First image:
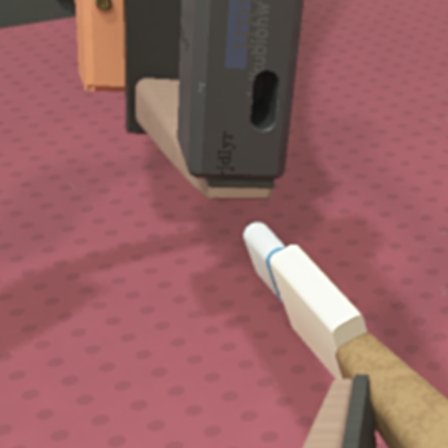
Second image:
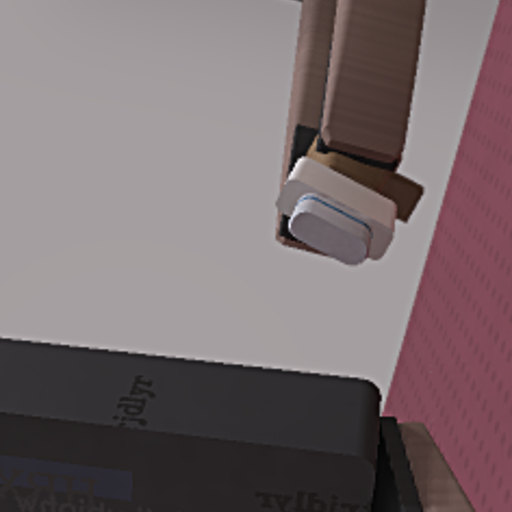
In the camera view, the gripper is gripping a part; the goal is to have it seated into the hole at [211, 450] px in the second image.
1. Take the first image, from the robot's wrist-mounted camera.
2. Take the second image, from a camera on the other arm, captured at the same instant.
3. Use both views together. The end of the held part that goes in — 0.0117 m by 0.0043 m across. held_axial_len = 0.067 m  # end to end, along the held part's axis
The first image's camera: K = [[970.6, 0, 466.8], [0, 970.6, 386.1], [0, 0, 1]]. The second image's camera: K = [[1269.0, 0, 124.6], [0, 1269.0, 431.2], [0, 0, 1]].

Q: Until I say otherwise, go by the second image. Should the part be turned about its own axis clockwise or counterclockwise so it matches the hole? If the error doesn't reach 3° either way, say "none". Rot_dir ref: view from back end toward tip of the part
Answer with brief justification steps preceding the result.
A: Across its tip, its midline runs from [292, 220] to [364, 257]
Matched to the hole, that would run from [288, 234] to [369, 243]
So it's rolled about 22° counterclockwise
=> clockwise
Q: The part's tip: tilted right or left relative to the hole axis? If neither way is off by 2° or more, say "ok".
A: left
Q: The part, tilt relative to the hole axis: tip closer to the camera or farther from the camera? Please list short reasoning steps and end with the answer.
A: Tip at [328, 238]
50 mm back along its center line: [348, 174]
If it were straight, that would be at [351, 98]
The difference has a component of 71.0 px farther from the camera
At about 5.64 px/mm, that's 71.0 / 5.64 = 12.6 mm
Its back end leans asin(12.6 / 50) = 15° that way, so its tip points closer to the camera
=> closer
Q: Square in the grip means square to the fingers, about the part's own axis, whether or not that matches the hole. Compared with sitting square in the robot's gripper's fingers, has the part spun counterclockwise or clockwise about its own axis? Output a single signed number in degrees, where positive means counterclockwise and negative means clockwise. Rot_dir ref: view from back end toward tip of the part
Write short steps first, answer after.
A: Across its tip, its midline runs from [292, 220] to [364, 257]
Square in the fingers, that would run from [291, 222] to [365, 255]
So it's rolled about 4° counterclockwise
=> +4
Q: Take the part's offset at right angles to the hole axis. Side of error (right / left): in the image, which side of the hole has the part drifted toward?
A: Right
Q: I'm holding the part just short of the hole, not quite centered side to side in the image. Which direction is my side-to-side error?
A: Rightward.
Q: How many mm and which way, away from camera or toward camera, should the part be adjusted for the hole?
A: 9.5 mm away from the camera.
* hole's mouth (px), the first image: [265, 101]
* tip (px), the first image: [260, 248]
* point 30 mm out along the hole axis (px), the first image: [302, 174]
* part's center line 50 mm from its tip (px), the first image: [421, 431]
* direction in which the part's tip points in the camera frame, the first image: [-0.58, -0.60, 0.55]
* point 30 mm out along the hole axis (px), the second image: [244, 317]
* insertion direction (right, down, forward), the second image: [-0.20, 0.58, -0.79]
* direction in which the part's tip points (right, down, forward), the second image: [-0.21, 0.36, -0.91]
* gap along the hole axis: 38.6 mm
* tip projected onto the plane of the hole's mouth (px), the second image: [302, 400]
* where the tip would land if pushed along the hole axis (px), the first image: [218, 145]
